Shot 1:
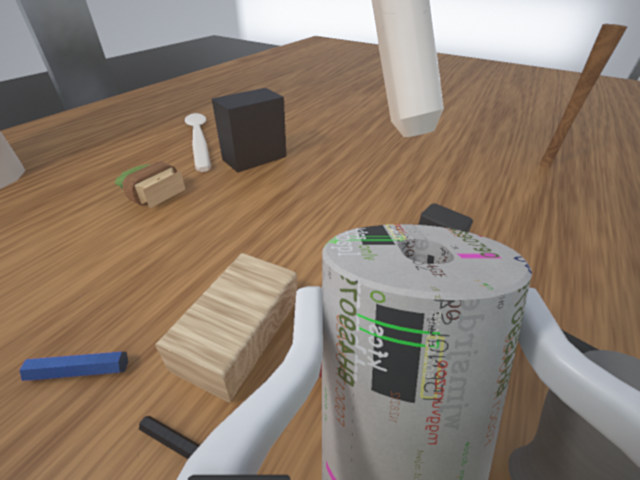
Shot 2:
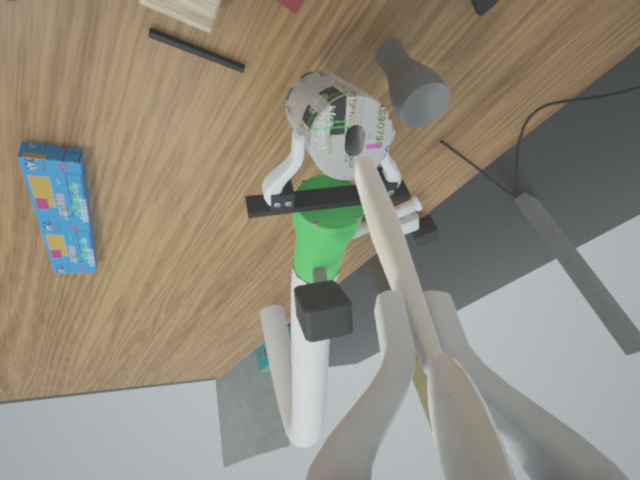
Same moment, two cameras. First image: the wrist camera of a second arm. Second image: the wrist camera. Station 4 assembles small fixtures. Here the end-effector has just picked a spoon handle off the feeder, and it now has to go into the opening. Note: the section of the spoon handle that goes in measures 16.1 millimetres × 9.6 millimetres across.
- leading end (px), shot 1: [418, 133]
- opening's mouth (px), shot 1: [424, 250]
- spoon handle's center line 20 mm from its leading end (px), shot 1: [404, 36]
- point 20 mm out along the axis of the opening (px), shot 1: [432, 174]
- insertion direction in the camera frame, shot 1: [0.00, 0.95, 0.32]
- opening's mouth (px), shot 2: [354, 140]
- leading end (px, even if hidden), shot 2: [363, 168]
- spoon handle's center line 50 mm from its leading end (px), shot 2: [379, 213]
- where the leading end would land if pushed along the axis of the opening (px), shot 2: [345, 149]
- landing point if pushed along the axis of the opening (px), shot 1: [407, 256]

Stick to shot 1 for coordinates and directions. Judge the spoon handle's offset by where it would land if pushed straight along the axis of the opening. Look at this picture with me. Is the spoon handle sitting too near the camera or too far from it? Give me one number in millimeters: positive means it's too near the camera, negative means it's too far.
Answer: +6.0 mm

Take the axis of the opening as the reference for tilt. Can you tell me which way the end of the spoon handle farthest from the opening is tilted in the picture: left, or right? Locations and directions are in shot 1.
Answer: Left

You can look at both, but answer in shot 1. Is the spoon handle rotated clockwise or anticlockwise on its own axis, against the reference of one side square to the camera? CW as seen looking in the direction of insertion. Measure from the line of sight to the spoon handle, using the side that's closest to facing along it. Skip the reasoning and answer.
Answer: anticlockwise

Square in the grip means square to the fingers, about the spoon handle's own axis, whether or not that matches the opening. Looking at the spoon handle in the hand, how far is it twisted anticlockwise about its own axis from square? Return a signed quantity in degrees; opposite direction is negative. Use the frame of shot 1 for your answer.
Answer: 0
